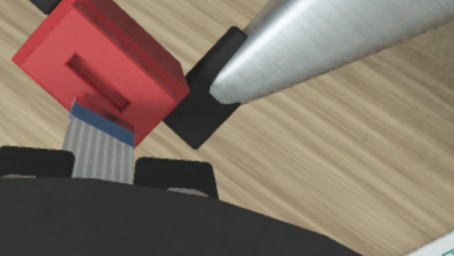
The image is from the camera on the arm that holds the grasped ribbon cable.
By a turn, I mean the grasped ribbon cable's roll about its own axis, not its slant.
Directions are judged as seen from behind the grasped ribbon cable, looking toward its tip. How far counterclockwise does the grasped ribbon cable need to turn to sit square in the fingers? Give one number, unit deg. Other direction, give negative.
24
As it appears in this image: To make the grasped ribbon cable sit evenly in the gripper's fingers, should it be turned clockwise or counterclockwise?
counterclockwise
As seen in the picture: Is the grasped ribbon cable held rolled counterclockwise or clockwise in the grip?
clockwise
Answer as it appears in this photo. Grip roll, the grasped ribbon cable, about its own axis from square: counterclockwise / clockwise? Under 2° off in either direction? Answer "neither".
clockwise
